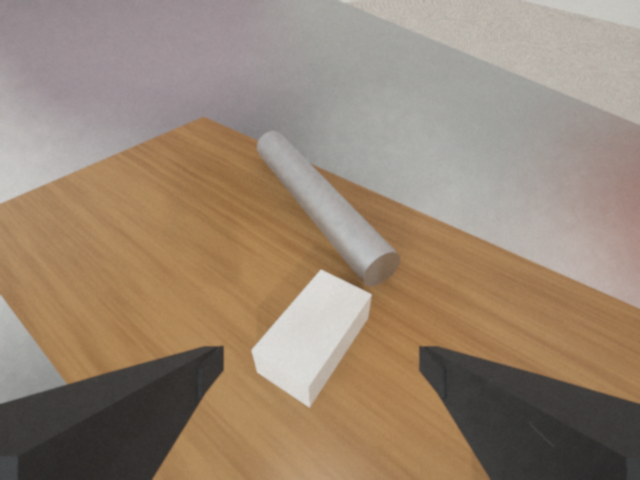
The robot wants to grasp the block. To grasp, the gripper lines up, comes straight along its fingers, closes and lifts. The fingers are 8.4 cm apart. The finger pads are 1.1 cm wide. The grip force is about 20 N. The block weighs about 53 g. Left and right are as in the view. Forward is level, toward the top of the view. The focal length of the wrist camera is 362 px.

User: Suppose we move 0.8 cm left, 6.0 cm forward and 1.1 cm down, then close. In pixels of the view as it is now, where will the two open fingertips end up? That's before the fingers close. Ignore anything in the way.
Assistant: (233, 270) and (379, 270)

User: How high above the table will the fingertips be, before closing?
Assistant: 4.1 cm

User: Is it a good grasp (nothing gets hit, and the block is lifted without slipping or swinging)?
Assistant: No

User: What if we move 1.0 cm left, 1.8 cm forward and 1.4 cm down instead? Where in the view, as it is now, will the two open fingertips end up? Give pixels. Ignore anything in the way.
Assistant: (215, 337) and (385, 338)

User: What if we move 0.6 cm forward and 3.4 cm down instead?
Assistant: (238, 380) and (403, 380)

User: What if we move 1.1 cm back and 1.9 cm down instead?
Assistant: (227, 402) and (415, 403)

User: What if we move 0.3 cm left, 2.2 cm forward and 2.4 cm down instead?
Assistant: (234, 341) and (395, 342)
